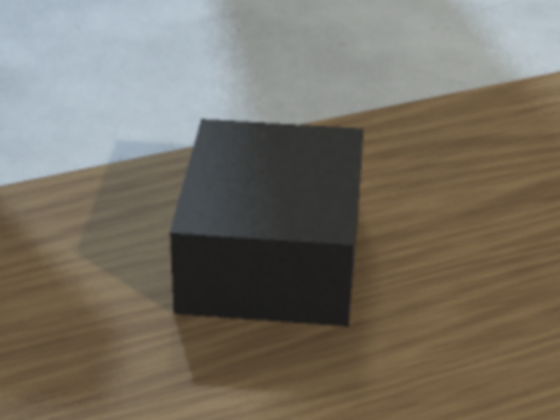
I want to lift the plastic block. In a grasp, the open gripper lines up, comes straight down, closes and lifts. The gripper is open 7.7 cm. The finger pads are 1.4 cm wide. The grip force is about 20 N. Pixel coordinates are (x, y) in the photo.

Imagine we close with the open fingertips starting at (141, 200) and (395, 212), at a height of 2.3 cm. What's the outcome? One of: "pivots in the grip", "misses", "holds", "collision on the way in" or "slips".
holds
